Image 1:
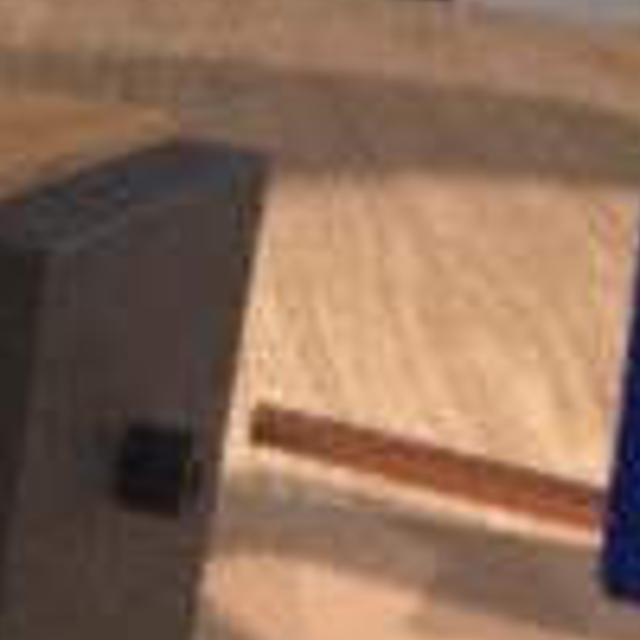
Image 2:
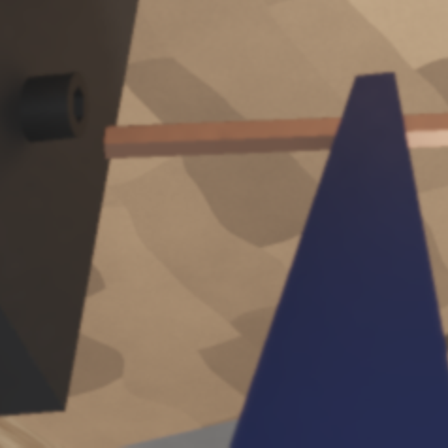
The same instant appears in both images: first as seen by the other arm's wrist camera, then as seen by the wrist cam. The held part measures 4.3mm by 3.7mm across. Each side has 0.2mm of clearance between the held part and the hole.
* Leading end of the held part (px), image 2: (105, 142)
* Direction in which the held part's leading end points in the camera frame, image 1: [-0.86, -0.25, 0.44]
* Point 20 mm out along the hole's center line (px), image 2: (234, 88)

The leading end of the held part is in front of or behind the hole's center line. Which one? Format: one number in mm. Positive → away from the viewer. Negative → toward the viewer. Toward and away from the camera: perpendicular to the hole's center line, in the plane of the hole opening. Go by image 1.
-1.7

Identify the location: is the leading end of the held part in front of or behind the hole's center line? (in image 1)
In front
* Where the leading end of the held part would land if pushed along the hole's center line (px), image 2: (70, 145)
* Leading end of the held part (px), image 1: (255, 423)

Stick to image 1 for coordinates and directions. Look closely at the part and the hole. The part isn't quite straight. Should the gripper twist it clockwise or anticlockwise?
anticlockwise

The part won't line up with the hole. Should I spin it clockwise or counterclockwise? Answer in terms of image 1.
Spin it 20° counterclockwise.
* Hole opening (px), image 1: (195, 478)
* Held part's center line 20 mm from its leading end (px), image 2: (269, 136)

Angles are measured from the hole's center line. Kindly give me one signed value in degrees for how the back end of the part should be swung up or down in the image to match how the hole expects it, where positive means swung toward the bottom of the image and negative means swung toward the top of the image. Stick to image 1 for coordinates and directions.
-2°

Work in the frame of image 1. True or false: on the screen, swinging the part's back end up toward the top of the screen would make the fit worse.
False
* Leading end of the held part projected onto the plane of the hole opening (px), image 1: (205, 412)
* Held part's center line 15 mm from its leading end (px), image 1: (424, 466)
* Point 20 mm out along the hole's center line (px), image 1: (422, 530)
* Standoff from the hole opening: 4.5 mm

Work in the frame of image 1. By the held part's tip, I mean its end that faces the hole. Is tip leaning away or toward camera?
away

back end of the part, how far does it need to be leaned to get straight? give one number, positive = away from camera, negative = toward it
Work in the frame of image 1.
+6°
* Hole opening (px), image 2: (78, 104)

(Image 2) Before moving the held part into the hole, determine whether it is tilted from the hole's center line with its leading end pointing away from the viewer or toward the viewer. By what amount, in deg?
5° toward

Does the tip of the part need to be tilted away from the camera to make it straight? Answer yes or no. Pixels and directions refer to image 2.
yes

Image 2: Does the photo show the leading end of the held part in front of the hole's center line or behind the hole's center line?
In front
